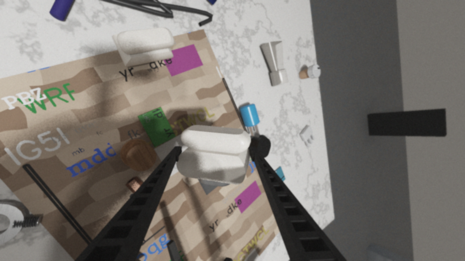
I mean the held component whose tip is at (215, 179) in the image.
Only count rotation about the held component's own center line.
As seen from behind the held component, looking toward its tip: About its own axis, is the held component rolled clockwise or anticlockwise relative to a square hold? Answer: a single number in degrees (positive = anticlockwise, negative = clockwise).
-17
